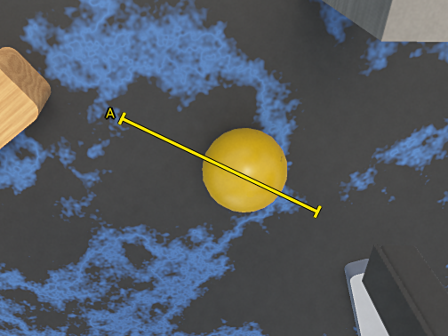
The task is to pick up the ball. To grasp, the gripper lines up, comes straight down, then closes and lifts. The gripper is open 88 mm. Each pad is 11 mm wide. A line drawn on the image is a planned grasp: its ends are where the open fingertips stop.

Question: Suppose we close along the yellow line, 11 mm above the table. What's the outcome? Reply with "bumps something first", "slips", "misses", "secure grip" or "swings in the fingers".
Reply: secure grip
